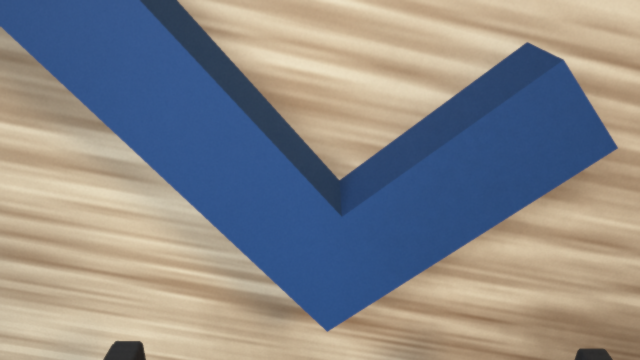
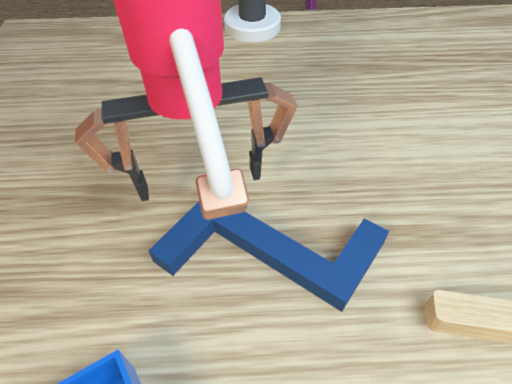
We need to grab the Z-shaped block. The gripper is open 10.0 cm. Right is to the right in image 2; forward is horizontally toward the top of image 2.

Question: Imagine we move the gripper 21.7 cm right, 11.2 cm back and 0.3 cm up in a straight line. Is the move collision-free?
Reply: Yes
